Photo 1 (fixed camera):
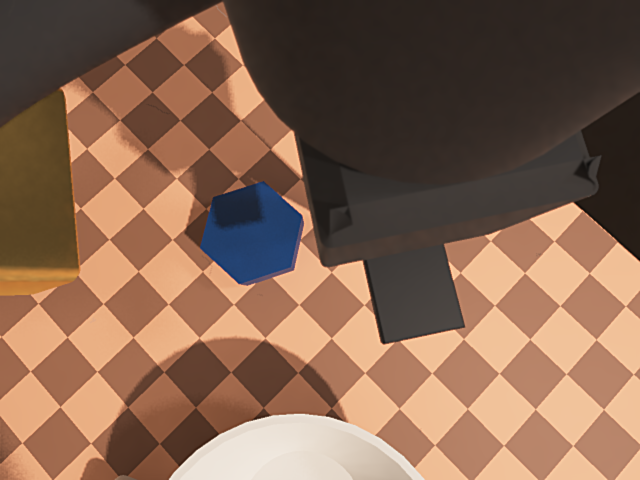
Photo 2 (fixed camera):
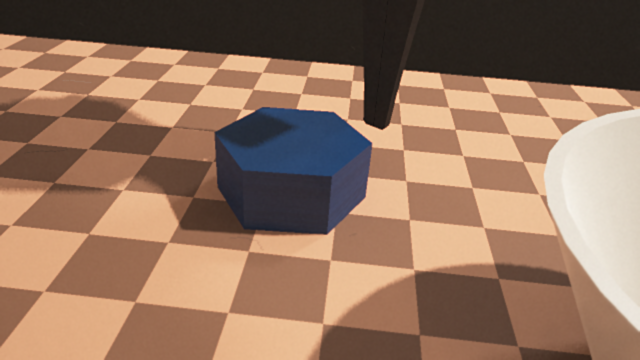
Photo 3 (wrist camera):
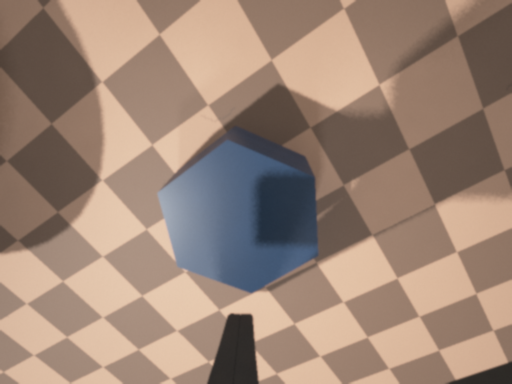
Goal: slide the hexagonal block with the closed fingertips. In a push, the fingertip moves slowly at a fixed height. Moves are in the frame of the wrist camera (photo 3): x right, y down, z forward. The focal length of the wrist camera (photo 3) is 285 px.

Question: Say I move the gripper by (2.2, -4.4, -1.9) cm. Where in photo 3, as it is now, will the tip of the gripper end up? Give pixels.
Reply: (295, 221)

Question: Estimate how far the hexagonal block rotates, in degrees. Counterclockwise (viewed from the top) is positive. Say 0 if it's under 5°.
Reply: 31
